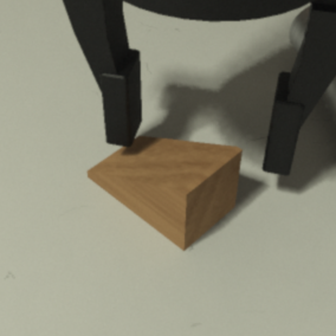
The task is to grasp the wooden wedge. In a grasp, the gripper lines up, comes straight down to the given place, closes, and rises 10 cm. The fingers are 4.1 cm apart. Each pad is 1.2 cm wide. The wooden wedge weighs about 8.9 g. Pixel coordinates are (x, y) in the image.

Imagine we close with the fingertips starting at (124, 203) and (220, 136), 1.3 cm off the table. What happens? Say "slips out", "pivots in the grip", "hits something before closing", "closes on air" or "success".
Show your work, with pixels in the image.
Way in: clear.
The fingers overlap it by 0.8 cm from their tips.
Width at the pads: 2.3 cm
Once gripped, the pads press on it head-on.
Weight: about 8.9 g
Center of mass: (172, 182), 0.1 cm horizontally from the middle of where it's gripped
The pads can hold that.
Answer: success
